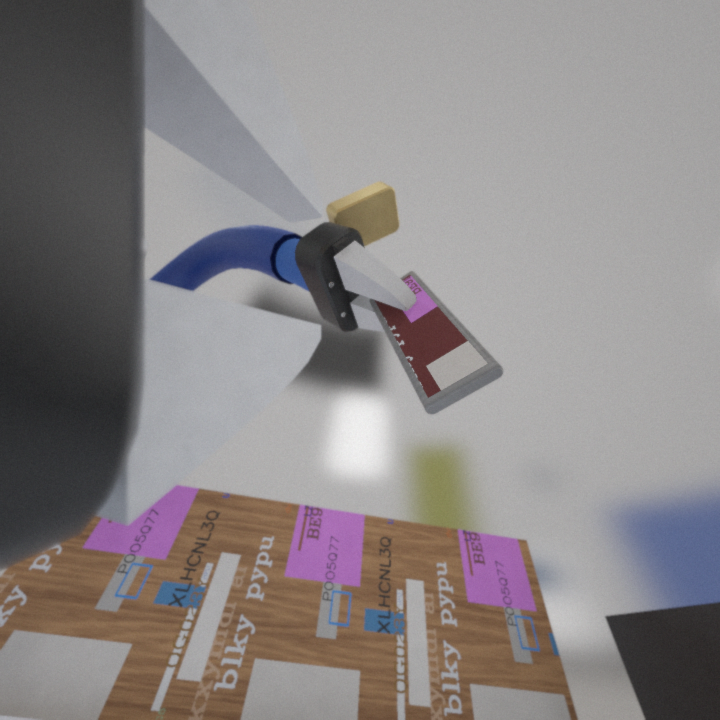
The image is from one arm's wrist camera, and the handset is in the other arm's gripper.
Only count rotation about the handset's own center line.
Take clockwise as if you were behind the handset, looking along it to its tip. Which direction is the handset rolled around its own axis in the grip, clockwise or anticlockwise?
Clockwise
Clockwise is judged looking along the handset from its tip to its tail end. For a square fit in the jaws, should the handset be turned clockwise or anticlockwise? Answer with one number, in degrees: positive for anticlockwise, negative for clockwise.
-15.6
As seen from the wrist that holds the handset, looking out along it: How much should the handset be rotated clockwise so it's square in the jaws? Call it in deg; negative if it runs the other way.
-15.6
